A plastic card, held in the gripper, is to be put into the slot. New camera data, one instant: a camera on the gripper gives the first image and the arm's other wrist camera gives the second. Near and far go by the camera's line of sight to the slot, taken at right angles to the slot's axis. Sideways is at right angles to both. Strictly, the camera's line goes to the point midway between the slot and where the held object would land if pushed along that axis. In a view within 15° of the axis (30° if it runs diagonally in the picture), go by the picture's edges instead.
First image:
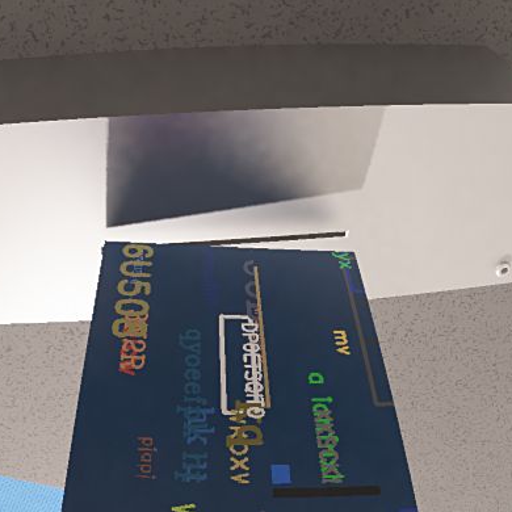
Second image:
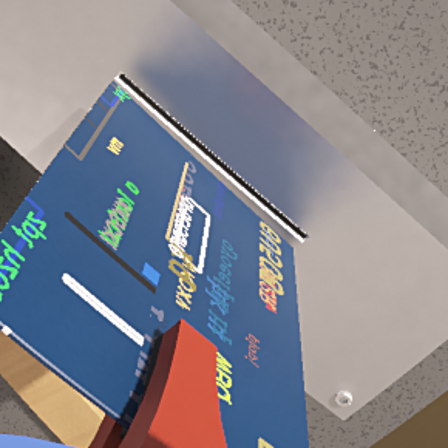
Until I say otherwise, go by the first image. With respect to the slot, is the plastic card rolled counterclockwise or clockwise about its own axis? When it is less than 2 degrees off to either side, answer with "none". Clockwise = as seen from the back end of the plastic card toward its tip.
clockwise
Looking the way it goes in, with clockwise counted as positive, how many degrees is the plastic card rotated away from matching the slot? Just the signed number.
+4
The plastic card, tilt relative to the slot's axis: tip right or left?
right
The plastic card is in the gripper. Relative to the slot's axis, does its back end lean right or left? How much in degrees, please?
6 degrees left
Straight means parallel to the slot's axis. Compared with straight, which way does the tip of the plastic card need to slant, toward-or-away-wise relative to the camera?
Away from the camera
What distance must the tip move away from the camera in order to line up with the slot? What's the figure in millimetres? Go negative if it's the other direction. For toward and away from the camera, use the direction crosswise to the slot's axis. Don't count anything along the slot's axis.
1
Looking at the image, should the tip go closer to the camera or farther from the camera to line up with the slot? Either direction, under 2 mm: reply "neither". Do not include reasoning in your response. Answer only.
neither
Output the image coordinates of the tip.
[231, 247]
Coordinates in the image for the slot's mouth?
[227, 243]
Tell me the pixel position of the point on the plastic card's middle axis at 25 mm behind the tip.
[236, 336]
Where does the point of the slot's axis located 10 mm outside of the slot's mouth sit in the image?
[233, 271]
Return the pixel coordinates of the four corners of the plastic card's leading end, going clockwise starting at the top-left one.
[111, 240], [348, 250], [347, 254], [111, 243]
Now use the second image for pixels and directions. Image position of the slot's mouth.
[213, 158]
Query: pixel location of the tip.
[204, 168]
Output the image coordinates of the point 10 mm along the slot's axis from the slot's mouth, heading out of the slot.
[204, 175]
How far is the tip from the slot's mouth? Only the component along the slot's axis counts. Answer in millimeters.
4 mm
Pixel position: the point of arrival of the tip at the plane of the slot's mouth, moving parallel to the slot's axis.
[207, 162]
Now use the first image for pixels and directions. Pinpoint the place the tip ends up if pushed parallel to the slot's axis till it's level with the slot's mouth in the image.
[229, 237]
